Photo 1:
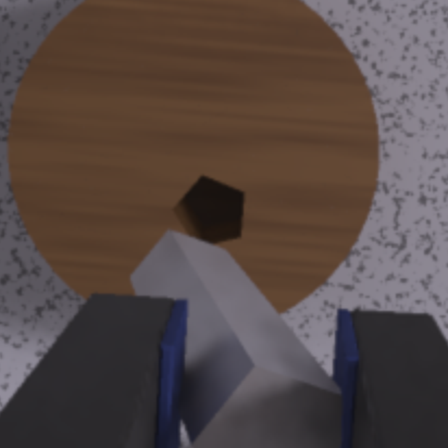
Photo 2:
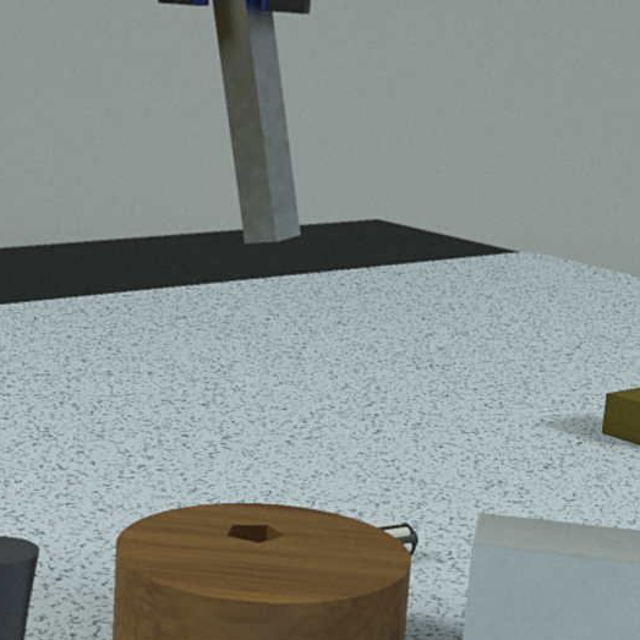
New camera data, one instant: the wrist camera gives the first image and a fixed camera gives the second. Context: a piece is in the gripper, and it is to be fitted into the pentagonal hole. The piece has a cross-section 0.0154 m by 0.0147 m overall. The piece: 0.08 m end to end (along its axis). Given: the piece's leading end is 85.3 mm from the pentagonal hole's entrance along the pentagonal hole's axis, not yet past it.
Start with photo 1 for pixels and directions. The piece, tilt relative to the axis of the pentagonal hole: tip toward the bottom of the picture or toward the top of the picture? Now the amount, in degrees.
0 deg

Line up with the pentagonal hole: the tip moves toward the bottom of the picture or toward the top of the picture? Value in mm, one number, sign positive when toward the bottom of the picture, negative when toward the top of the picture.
2.3

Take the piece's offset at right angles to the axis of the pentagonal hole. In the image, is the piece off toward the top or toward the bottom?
Top

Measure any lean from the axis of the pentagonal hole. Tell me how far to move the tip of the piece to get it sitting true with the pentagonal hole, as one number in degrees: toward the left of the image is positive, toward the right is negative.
-11°

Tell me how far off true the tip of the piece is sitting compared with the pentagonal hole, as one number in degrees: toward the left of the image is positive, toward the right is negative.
11°

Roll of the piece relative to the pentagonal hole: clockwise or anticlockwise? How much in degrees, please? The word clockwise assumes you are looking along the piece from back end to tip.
1 deg anticlockwise
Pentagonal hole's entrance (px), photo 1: [211, 212]
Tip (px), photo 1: [182, 278]
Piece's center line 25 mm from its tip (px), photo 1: [202, 314]
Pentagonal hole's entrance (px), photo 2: [254, 532]
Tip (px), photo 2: [271, 237]
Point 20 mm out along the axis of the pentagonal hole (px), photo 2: [258, 465]
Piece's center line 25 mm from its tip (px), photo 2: [258, 145]
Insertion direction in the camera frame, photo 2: [-0.07, 0.95, 0.29]
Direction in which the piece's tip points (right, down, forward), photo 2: [0.12, 0.95, 0.28]
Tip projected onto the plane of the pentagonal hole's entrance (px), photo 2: [253, 535]
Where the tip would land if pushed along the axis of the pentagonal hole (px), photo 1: [211, 202]
